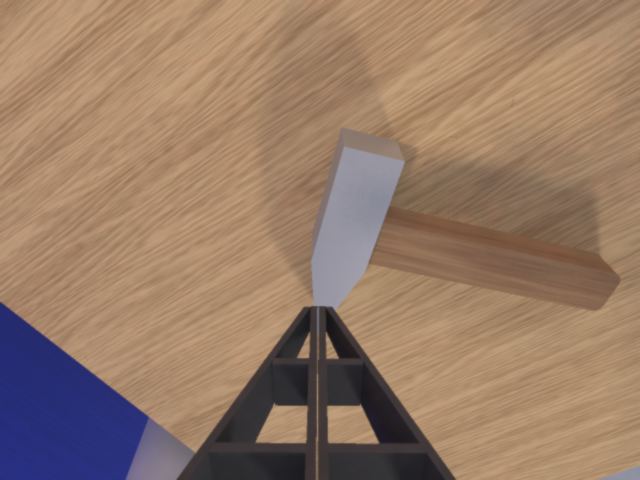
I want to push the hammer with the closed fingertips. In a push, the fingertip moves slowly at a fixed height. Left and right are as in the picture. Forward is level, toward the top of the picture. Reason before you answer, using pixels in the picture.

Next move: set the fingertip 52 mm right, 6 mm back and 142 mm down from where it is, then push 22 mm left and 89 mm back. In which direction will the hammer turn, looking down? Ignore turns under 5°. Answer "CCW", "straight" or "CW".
Center of mass: [357, 226]
Path: [421, 144] to [368, 286]
Looking along the push, its line passes 19 mm left of the center of mass.
Pushing on the left turns it clockwise.
Answer: CW
